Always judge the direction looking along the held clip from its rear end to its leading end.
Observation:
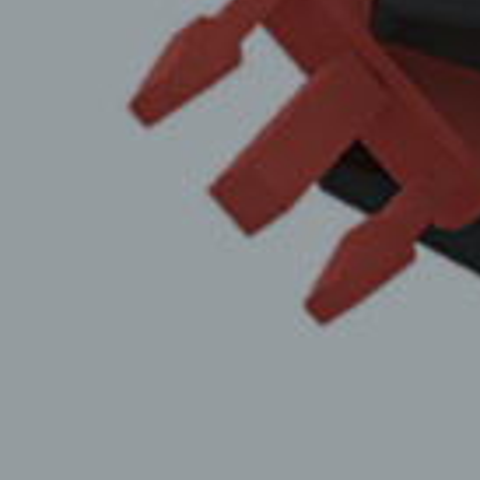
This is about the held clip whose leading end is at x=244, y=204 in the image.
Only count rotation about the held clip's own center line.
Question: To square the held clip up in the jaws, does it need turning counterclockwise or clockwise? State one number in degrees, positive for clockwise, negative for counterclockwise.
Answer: 23
